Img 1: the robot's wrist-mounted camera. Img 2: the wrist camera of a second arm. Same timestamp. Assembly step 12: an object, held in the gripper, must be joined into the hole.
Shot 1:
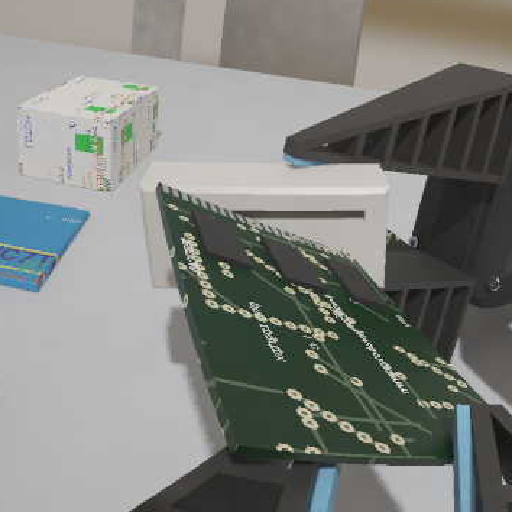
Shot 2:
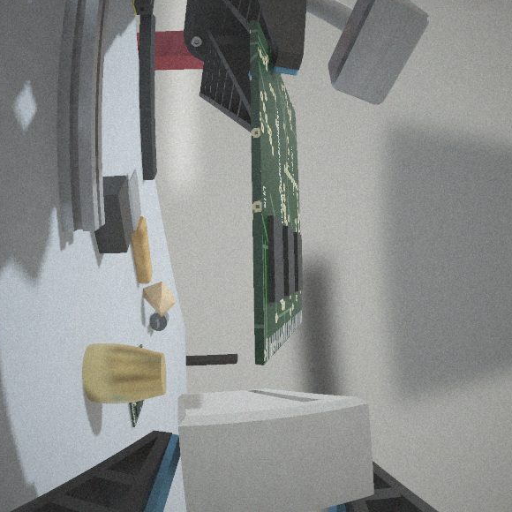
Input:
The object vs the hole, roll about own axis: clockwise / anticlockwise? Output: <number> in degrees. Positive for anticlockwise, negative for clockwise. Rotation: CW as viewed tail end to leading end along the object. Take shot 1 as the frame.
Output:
-28.6
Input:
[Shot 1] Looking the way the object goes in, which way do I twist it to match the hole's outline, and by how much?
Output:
Counterclockwise, 28.6°
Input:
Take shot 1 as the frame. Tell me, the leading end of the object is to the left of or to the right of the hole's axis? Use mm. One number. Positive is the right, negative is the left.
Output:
0
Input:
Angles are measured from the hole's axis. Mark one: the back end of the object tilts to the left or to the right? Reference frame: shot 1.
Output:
right
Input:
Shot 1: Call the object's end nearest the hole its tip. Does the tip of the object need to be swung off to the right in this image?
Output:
Yes.
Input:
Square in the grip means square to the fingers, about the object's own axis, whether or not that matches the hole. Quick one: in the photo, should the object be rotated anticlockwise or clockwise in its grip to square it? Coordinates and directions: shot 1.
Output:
It should be rotated anticlockwise in its grip.
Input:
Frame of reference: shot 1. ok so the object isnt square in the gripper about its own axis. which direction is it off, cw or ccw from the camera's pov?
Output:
cw
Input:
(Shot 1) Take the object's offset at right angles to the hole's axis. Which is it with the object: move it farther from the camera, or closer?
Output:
Move it farther from the camera, 4 mm.
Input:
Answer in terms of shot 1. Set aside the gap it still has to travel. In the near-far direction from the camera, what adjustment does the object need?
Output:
Move it farther from the camera.
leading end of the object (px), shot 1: (259, 225)
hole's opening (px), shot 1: (262, 216)
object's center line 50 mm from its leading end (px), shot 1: (363, 389)
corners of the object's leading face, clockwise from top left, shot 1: (160, 182), (349, 253), (345, 259), (156, 189)
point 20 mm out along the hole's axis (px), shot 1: (259, 261)
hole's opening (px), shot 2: (272, 394)
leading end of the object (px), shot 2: (285, 338)
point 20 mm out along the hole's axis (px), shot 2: (265, 305)
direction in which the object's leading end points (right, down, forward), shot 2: [0.02, 1.00, -0.05]
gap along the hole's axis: 12 mm
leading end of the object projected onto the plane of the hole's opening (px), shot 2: (289, 392)
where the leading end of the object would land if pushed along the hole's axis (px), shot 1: (261, 200)
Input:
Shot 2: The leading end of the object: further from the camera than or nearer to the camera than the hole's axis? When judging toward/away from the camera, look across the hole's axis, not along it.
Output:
further
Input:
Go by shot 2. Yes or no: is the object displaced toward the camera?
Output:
No
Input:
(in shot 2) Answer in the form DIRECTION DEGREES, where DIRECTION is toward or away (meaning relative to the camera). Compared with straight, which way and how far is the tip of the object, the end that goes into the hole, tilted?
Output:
away 16.3
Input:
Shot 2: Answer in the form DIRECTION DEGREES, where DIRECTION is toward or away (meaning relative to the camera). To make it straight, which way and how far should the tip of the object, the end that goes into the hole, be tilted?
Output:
toward 16.3
